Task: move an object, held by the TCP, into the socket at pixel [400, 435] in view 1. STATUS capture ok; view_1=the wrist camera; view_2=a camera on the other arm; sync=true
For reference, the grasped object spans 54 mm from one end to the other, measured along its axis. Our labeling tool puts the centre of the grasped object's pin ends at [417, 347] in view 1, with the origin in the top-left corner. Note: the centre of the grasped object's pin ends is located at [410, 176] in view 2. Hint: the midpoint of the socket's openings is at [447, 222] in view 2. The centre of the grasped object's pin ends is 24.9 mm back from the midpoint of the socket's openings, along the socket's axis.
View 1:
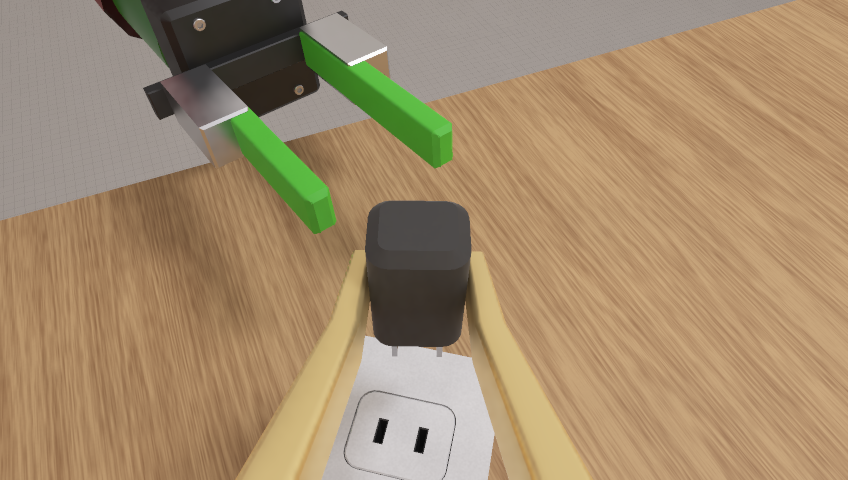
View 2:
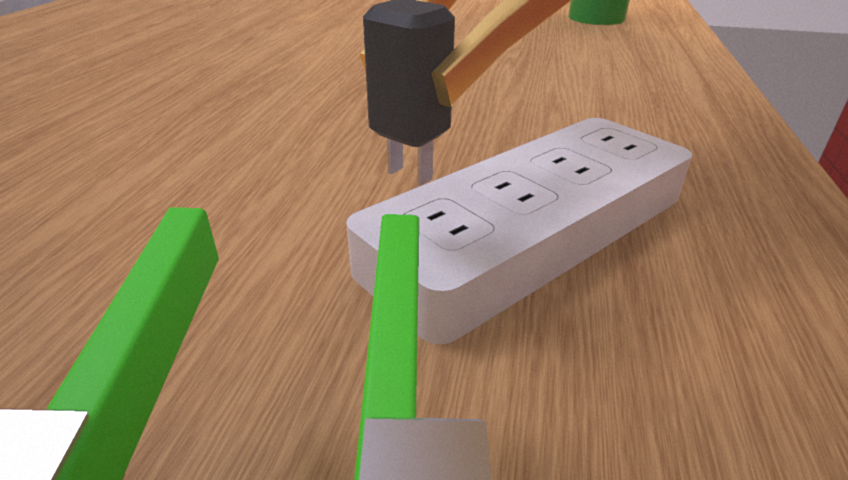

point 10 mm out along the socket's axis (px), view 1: [400, 422]
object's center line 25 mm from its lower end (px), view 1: [417, 299]
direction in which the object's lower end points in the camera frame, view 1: [-0.02, 0.64, 0.77]
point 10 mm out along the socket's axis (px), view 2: [448, 199]
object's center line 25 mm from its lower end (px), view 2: [409, 105]
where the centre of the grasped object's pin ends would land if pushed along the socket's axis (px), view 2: [410, 237]
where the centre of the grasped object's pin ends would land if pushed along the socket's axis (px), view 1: [416, 385]

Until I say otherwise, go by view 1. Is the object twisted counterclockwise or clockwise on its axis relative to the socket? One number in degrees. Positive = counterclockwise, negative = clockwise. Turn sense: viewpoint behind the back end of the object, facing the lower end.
12

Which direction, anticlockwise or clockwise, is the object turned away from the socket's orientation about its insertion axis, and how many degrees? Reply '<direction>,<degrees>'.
anticlockwise,12

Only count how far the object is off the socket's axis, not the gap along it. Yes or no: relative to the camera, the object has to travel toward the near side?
Yes
